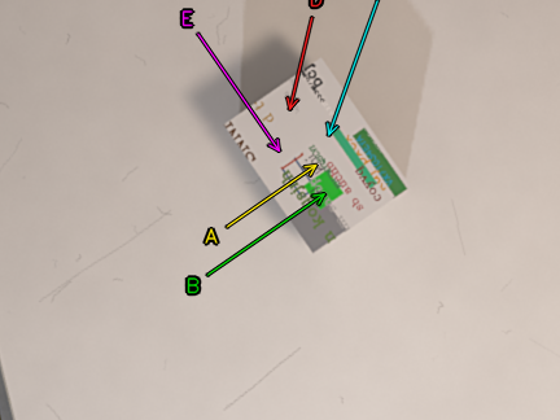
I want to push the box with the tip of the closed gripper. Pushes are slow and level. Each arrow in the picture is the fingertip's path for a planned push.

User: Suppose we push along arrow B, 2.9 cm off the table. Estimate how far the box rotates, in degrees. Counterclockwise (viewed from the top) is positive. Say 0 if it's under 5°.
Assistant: 15
